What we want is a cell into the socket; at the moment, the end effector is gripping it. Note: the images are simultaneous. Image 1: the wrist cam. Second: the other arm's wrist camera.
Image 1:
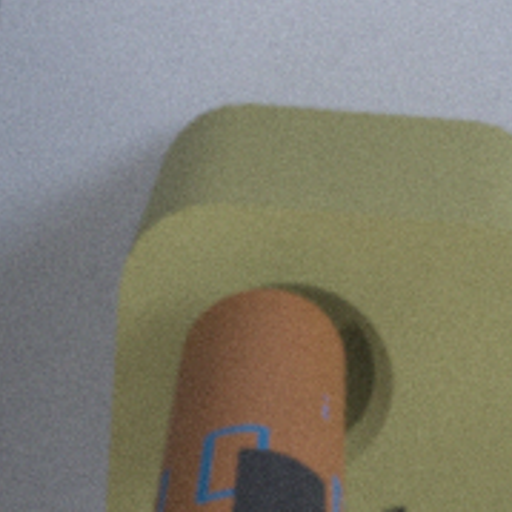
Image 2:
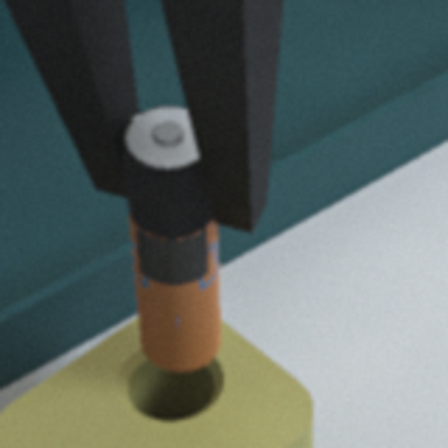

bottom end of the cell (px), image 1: (263, 363)
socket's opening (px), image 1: (287, 382)
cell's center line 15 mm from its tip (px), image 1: (253, 467)
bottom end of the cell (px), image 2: (181, 341)
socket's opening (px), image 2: (170, 381)
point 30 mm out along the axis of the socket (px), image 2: (159, 263)
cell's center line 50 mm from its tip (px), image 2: (168, 137)
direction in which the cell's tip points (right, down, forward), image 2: [-0.02, 0.57, 0.82]
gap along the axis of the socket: 5.3 mm
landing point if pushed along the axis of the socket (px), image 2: (182, 360)
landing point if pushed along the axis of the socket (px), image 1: (268, 332)
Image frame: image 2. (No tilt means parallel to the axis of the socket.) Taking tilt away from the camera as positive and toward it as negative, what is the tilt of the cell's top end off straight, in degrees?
-3°
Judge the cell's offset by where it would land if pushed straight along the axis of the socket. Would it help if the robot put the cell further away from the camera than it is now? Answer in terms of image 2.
No
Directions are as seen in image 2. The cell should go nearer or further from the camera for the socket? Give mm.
Nearer, 4.5 mm.
